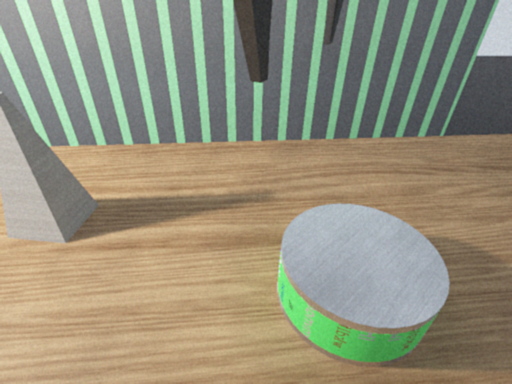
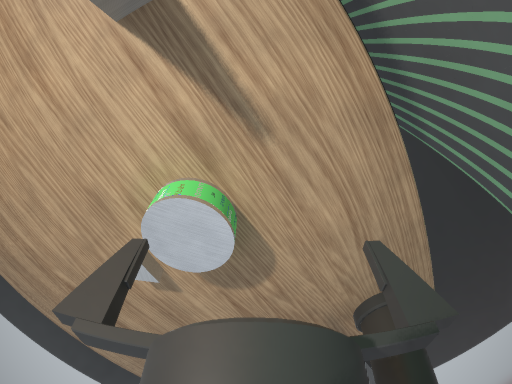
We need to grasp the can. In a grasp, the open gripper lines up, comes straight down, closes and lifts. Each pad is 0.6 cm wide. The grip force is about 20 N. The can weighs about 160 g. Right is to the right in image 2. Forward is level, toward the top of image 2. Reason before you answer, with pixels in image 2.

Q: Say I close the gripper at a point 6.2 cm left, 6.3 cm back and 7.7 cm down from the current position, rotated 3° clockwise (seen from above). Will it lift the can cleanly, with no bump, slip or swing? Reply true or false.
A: Open fingertips: [130, 233] and [245, 243]
Their height above the table: 3.7 cm
Way in: clear.
Between the pads: nothing. They close 0.2 cm short of it.
Answer: false
